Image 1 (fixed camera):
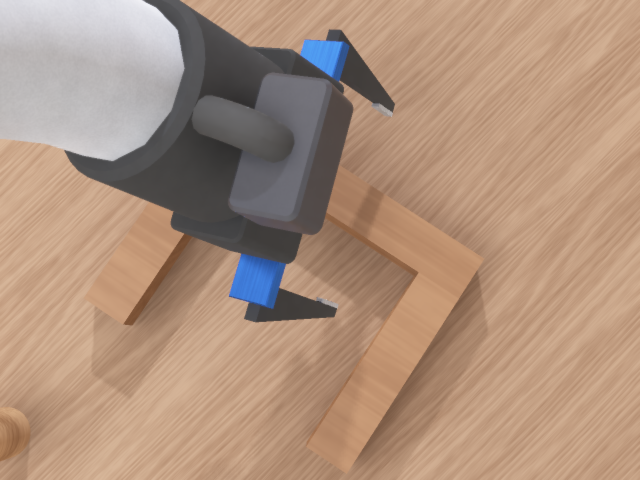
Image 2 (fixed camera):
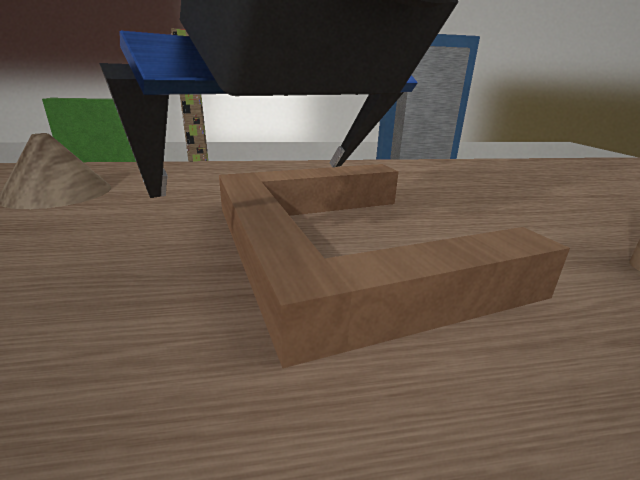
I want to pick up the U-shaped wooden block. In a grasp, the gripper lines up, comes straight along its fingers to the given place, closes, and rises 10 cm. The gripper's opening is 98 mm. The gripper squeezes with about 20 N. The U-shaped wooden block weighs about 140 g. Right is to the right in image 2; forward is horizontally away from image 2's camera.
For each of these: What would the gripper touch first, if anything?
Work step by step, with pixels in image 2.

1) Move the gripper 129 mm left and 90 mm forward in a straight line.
Path of the gripper's tip: (259, 177) to (107, 140)
Height above the table: 41 mm to 41 mm
Nothing is in the way.
Answer: Nothing
